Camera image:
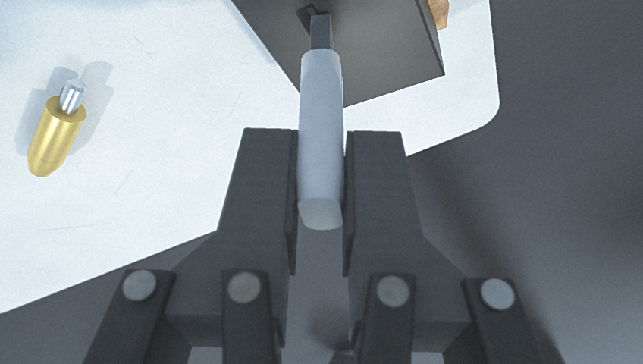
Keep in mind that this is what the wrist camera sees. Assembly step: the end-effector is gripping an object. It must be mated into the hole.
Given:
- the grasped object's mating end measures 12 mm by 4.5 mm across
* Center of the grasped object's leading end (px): (323, 35)
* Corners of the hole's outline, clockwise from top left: (294, 11), (312, 3), (335, 43), (318, 49)
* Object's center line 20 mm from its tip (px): (322, 99)
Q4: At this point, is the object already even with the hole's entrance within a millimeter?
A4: Yes
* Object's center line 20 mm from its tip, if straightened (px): (321, 95)
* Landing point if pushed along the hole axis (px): (323, 33)
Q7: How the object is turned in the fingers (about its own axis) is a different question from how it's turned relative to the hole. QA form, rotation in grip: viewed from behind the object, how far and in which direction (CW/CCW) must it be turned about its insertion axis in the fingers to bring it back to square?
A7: 7° CW
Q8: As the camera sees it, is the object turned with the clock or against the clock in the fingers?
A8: against
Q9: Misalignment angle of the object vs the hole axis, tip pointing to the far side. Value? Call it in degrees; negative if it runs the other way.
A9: -3
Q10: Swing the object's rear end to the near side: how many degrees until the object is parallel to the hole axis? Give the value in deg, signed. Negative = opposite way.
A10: 3
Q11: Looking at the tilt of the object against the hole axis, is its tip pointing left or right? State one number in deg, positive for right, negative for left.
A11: -1
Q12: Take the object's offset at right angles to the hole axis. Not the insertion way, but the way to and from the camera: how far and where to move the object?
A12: 1.7 mm closer to the camera
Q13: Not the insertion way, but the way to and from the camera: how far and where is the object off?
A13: 1.7 mm too far from the camera
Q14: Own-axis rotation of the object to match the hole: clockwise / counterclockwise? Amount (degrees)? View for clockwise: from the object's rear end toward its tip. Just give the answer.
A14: Counterclockwise, 20 degrees
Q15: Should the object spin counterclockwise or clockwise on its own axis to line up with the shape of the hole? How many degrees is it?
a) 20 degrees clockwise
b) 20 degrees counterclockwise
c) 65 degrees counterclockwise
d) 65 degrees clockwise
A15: b
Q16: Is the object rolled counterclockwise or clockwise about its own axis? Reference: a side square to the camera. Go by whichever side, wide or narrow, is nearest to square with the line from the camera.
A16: Counterclockwise
